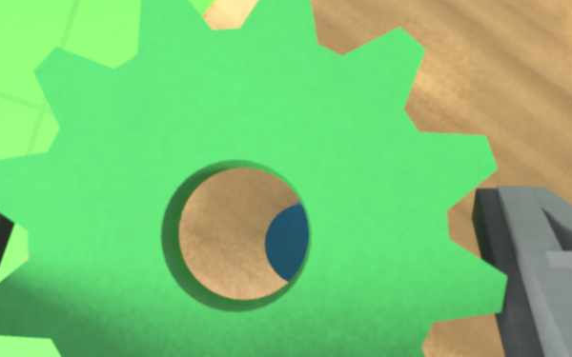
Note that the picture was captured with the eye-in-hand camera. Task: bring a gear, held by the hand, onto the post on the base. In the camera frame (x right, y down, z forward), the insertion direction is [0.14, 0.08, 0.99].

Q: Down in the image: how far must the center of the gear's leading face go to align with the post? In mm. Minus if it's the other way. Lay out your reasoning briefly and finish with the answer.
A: Leading end at [243, 233], post at [305, 244]
Gap along the axis ≈ 34.6 mm
Pushed straight on, it lands at [279, 211]
Its miss has a component of 32.8 px up in the image
Scale that way ≈ 7.43 px/mm
Offset = 32.8 / 7.43 = 4.4 mm
So: 4.4

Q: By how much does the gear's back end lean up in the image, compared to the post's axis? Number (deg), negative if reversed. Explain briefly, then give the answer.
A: Leading end at [243, 233]
10 mm back along its center line: [238, 234]
If it were straight, that would be at [228, 242]
The difference has a component of 7.8 px up in the image
At about 11.01 px/mm, that's 7.8 / 11.01 = 0.7 mm
Its back end leans asin(0.7 / 10) = 4° that way, so its leading end points down in the image
So: 4

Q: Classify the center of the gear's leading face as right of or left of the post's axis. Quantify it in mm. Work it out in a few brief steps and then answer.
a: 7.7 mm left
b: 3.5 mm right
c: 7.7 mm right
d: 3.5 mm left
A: Leading end at [243, 233], post at [305, 244]
Gap along the axis ≈ 34.6 mm
Pushed straight on, it lands at [279, 211]
Its miss has a component of 25.9 px left
Scale that way ≈ 7.35 px/mm
Offset = 25.9 / 7.35 = 3.5 mm
So: d

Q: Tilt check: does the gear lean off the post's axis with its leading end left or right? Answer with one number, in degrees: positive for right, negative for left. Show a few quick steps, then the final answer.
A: Leading end at [243, 233]
10 mm back along its center line: [238, 234]
If it were straight, that would be at [228, 242]
The difference has a component of 9.8 px right
At about 10.8 px/mm, that's 9.8 / 10.8 = 0.9 mm
Its back end leans asin(0.9 / 10) = 5° that way, so its leading end points left
So: -5
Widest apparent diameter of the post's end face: 83 px
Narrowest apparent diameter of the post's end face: 81 px
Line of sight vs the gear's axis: 3°
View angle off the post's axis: 7°
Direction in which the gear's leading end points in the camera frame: [0.05, 0.15, 0.99]
